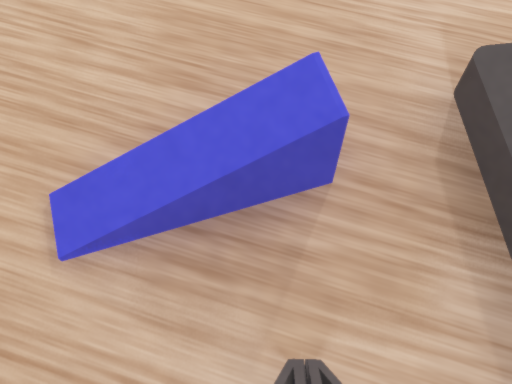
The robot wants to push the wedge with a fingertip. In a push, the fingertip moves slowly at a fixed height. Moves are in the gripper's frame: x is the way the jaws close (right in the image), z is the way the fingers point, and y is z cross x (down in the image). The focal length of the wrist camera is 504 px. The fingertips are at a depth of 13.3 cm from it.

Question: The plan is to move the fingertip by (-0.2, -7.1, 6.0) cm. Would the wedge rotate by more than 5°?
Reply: Yes

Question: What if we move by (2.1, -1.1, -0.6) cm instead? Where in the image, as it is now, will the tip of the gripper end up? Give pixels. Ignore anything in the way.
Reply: (393, 348)
